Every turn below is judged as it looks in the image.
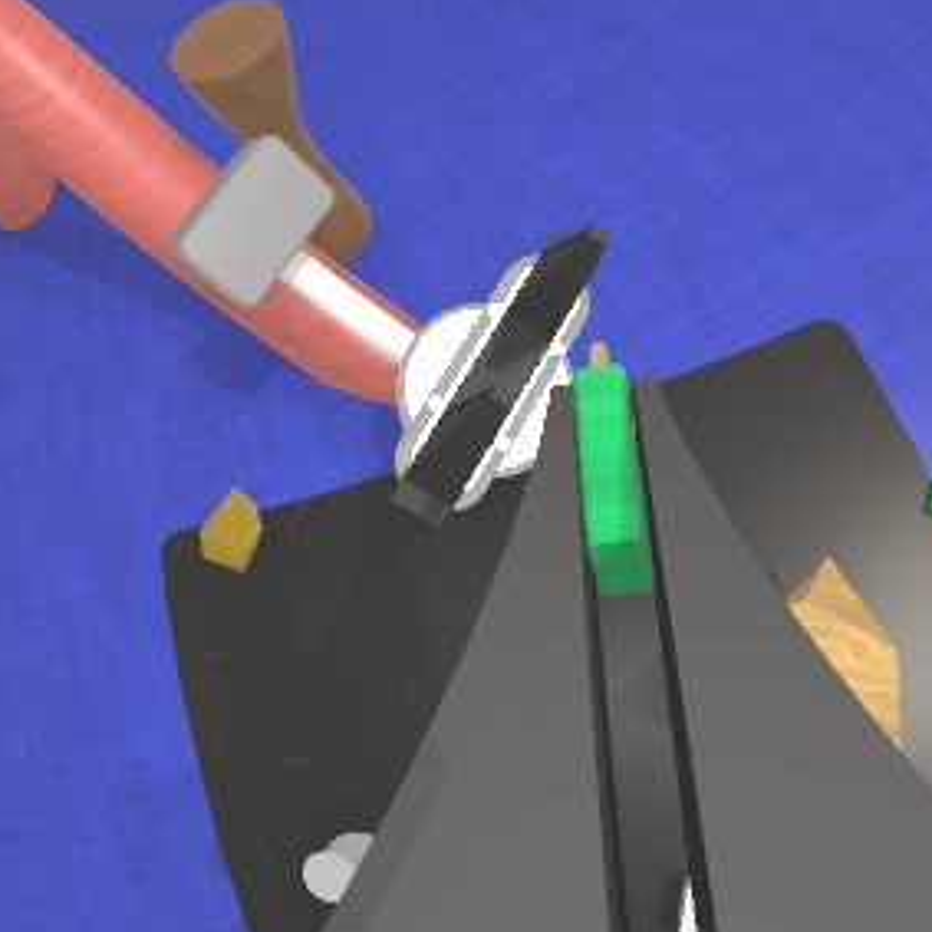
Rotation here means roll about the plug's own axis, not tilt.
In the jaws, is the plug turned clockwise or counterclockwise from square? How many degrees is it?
3.8 degrees counterclockwise
